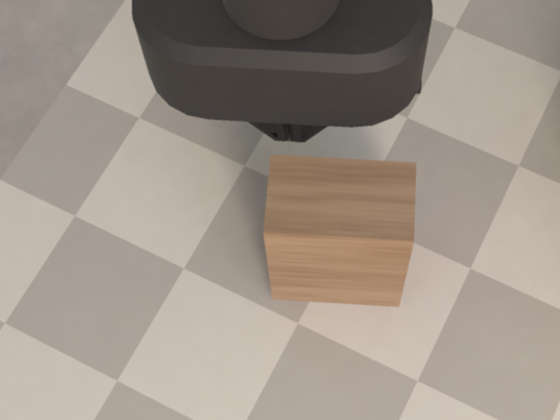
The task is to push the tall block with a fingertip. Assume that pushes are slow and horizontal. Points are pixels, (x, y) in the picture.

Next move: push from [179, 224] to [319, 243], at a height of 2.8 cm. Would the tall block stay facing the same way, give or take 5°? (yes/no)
yes

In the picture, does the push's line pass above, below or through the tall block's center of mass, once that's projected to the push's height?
Through it

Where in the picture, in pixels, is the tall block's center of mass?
[339, 235]
